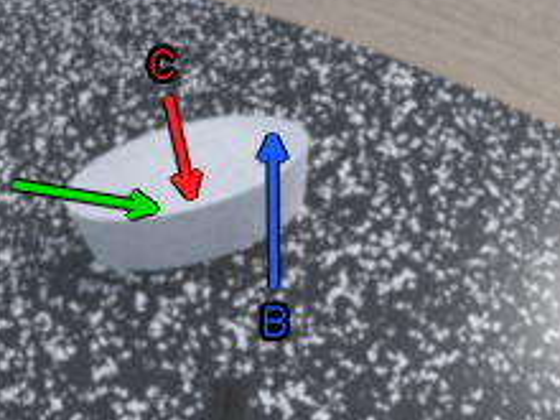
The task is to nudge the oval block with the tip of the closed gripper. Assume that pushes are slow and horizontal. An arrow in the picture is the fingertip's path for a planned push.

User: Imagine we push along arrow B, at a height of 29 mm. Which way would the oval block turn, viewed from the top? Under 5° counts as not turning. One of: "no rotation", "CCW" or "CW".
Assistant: CCW

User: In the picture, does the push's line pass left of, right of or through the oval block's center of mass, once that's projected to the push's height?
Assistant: Right of it

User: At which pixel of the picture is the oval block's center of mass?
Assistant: (192, 194)

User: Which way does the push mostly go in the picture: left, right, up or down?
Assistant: up

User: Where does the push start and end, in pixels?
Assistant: From (273, 286) to (272, 137)
